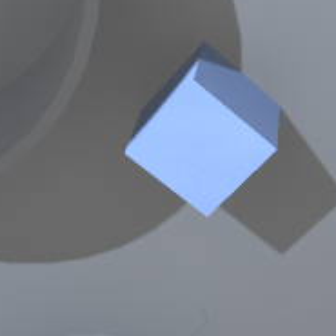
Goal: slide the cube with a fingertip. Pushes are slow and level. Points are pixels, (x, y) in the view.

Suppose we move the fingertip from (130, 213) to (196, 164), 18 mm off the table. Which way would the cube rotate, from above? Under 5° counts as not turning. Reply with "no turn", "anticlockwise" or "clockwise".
anticlockwise
